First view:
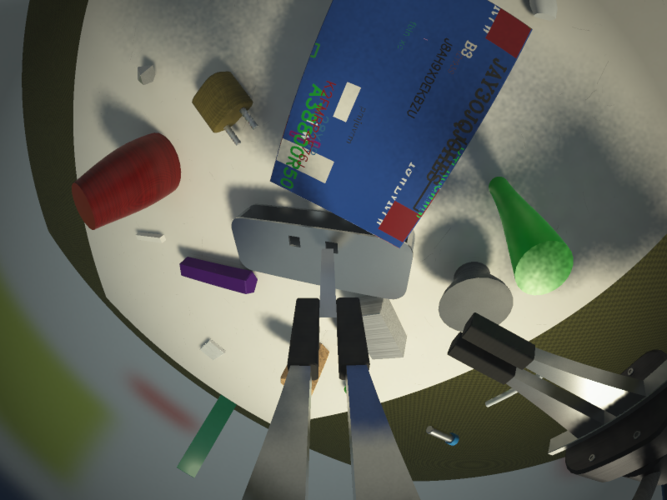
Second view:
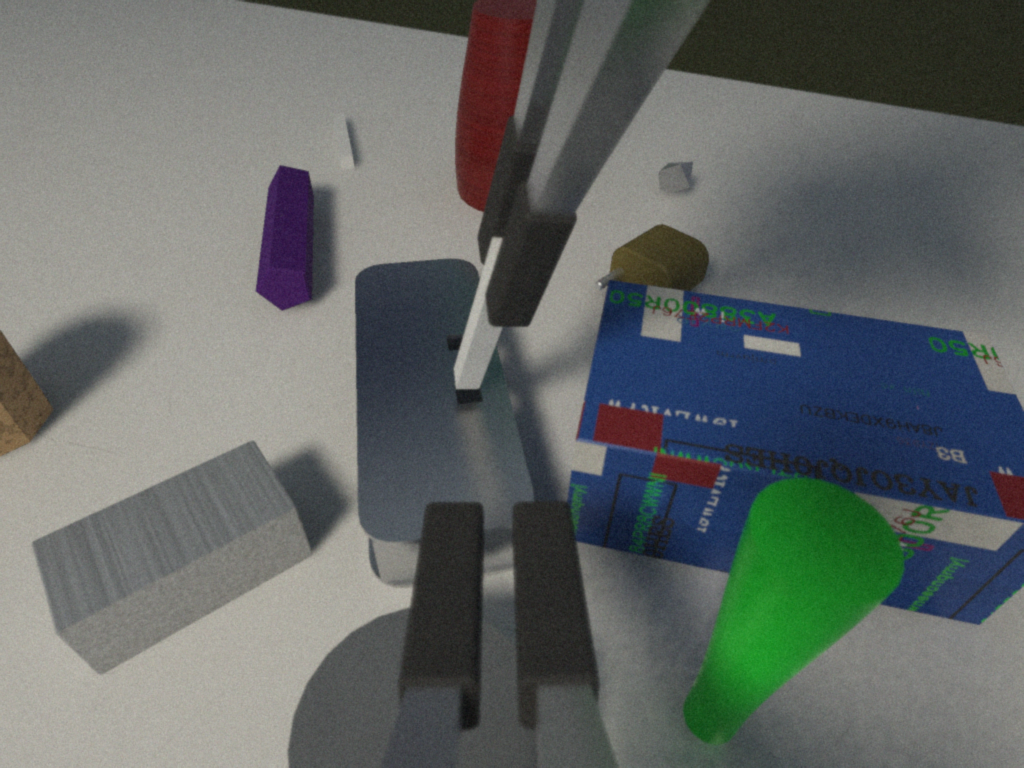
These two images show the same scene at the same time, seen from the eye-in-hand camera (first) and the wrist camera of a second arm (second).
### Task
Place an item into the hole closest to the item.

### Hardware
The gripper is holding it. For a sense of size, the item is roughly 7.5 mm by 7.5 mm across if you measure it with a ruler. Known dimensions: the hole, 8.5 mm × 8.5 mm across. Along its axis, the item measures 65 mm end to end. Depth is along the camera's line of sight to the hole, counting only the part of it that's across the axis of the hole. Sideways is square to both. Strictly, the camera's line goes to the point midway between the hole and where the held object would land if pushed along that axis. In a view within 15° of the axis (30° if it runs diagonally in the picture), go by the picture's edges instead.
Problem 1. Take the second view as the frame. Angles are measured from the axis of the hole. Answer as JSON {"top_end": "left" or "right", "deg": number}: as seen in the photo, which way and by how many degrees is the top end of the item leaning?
{"top_end": "right", "deg": 10}
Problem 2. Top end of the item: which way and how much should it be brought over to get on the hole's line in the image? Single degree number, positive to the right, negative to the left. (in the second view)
-10°
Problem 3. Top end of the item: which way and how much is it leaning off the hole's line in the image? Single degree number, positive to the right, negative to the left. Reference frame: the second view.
10°
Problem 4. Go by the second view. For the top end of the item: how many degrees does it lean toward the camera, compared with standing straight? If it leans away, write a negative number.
+19°
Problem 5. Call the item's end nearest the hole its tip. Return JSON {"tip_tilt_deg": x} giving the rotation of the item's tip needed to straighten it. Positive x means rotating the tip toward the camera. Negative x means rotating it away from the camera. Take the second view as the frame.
{"tip_tilt_deg": 19}
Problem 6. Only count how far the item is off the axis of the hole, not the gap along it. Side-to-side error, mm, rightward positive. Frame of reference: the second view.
-0.6 mm
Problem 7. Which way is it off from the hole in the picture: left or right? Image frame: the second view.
Left
